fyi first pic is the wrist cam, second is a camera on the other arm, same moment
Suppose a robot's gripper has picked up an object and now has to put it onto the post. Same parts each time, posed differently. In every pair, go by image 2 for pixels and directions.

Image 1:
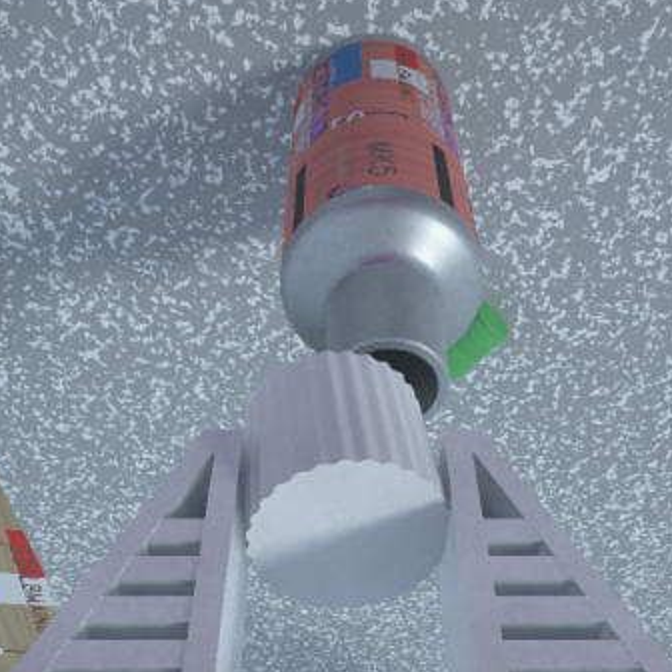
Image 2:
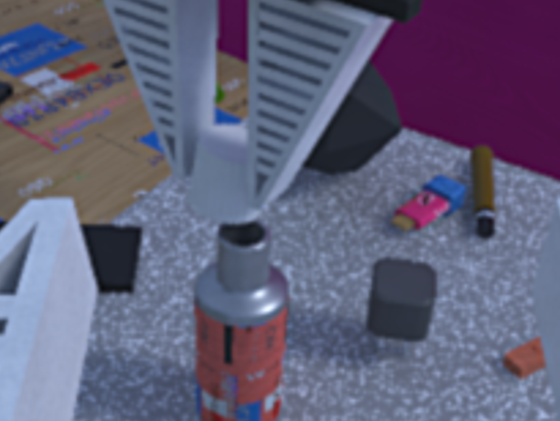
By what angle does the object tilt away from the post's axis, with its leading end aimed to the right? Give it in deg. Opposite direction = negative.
-9
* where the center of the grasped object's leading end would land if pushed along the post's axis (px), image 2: (225, 223)
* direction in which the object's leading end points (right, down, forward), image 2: [-0.22, 0.77, 0.59]
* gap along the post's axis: 0.84 cm

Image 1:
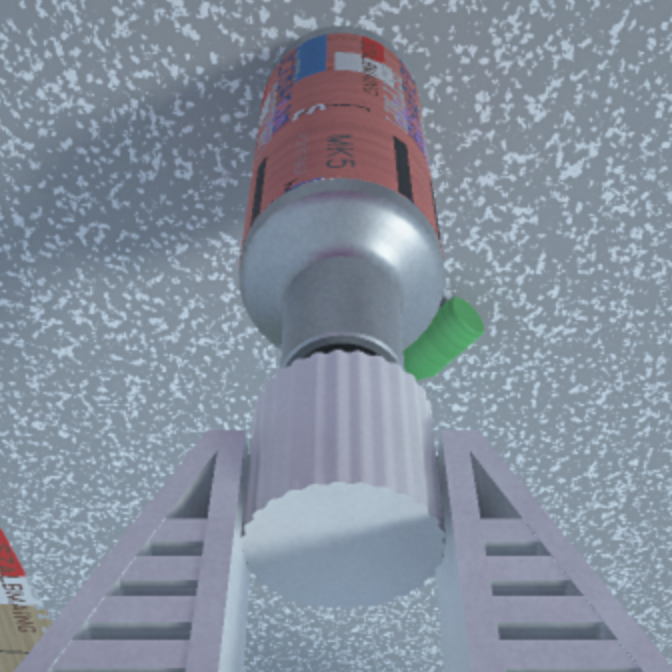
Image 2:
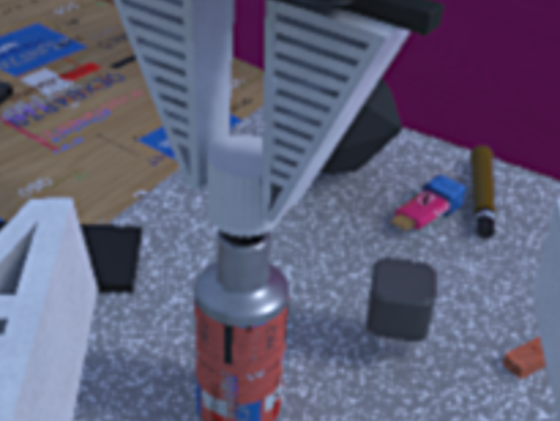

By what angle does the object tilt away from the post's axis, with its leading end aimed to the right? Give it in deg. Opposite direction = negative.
0
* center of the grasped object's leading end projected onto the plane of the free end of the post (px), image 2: (243, 232)
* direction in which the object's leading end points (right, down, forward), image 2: [-0.07, 0.76, 0.65]
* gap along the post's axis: 0.77 cm

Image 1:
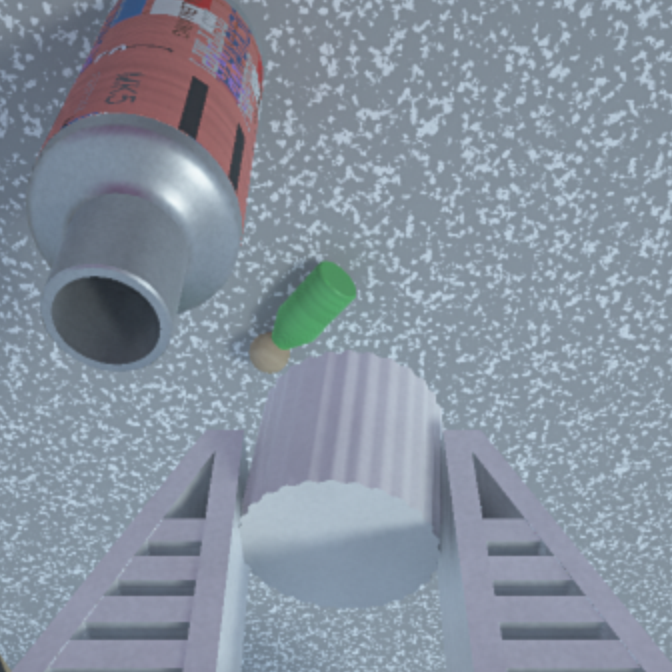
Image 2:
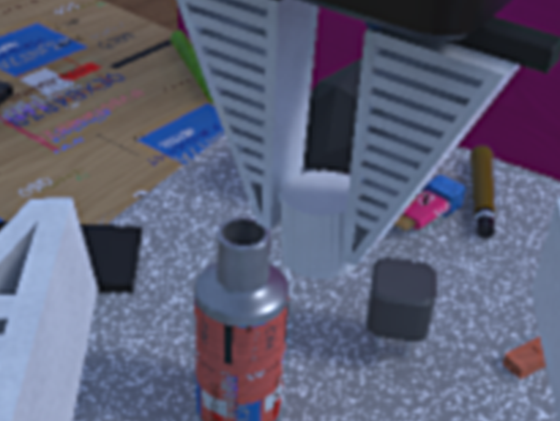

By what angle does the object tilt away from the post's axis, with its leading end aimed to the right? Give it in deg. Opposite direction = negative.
5
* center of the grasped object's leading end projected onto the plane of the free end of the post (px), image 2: (319, 284)
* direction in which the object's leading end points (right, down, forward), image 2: [0.01, 0.79, 0.61]
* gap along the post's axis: 1.16 cm

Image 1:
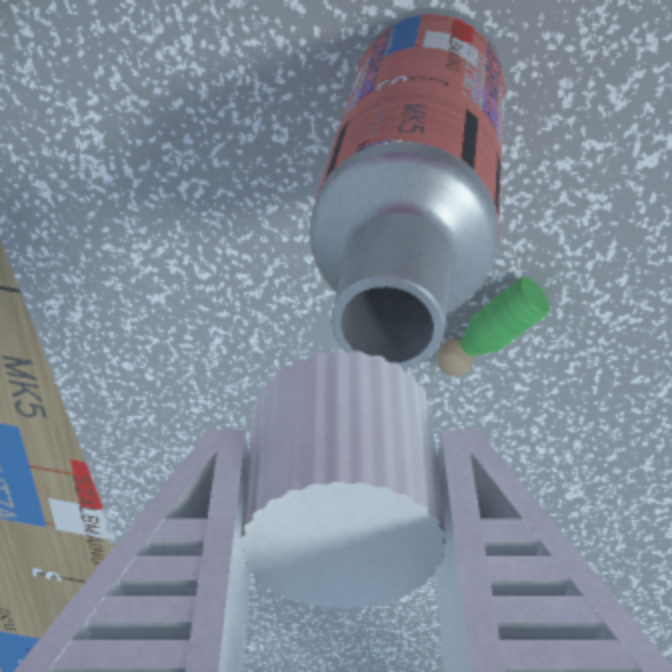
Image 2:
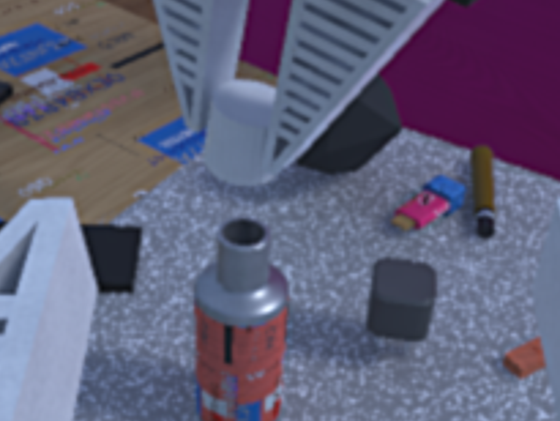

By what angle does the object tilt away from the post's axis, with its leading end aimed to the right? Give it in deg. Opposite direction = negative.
-7
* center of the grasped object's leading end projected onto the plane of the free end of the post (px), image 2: (239, 225)
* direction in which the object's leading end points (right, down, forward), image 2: [-0.20, 0.69, 0.69]
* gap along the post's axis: 2.50 cm

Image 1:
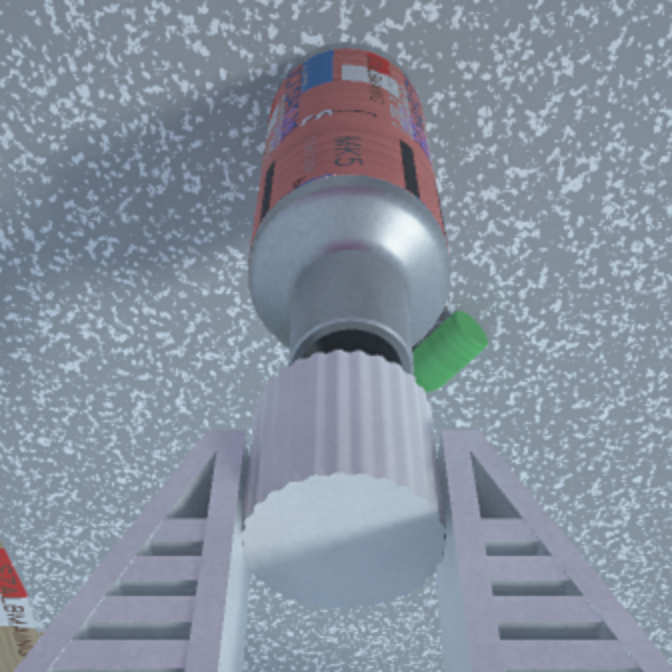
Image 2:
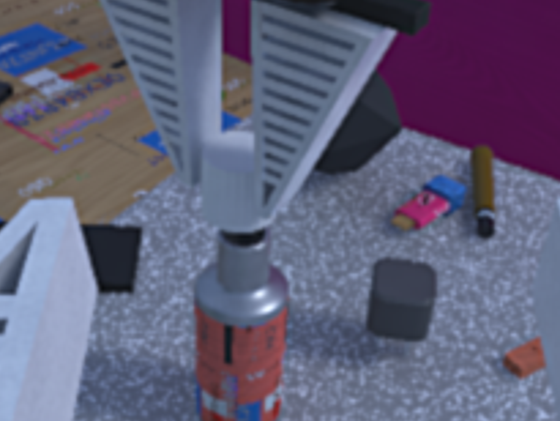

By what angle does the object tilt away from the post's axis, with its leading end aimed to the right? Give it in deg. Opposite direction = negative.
0
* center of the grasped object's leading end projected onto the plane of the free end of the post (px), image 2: (238, 233)
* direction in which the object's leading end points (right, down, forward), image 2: [-0.07, 0.76, 0.65]
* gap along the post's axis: 0.94 cm
